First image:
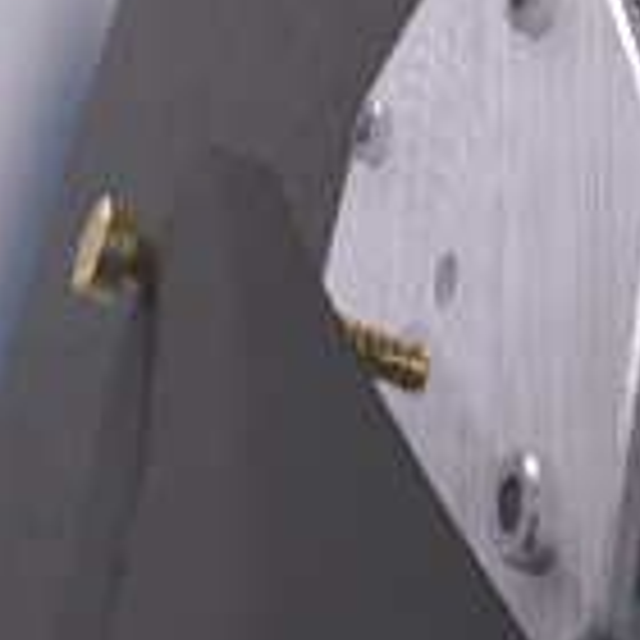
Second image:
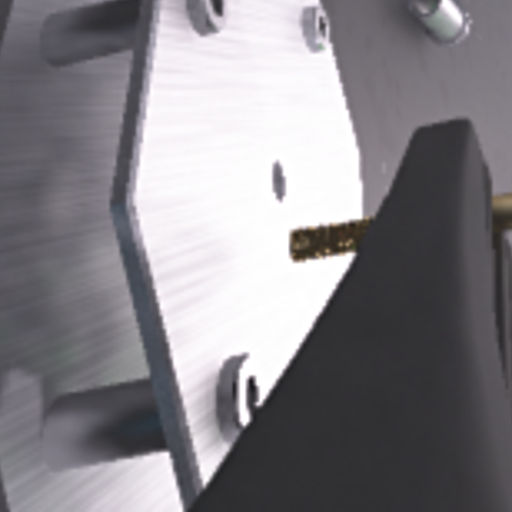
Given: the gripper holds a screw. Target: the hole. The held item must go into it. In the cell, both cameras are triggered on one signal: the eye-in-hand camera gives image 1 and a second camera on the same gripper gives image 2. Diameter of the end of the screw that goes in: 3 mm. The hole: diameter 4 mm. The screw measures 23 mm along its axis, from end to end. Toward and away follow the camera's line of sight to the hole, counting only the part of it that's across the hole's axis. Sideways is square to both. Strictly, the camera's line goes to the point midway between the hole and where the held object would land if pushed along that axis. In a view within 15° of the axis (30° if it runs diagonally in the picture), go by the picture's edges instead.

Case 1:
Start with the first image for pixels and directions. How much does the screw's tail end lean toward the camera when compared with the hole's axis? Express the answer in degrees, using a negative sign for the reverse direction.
2
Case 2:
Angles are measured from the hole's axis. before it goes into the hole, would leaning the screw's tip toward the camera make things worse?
no
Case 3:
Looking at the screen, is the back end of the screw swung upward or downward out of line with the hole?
upward
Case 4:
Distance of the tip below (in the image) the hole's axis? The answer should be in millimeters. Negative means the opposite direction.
5.8
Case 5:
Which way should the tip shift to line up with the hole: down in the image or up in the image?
up
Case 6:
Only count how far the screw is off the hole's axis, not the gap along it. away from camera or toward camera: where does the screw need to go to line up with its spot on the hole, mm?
away from camera, 7.6 mm
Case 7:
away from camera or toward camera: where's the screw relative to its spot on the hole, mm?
toward camera, 7.6 mm
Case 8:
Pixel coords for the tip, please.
(420, 372)
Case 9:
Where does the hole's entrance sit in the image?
(444, 281)
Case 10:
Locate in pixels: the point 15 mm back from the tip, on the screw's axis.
(208, 288)
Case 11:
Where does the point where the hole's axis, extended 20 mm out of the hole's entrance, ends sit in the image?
(185, 192)
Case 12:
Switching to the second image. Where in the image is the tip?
(292, 245)
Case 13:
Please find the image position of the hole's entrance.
(278, 180)
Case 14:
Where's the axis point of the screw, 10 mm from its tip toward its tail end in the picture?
(399, 228)
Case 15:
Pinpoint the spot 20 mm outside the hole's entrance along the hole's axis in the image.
(468, 139)
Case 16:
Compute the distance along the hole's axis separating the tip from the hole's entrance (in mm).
3.6 mm
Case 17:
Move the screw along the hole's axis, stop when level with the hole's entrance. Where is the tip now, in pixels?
(254, 253)
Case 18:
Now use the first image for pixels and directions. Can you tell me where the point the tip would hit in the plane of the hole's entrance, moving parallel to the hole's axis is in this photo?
(473, 390)
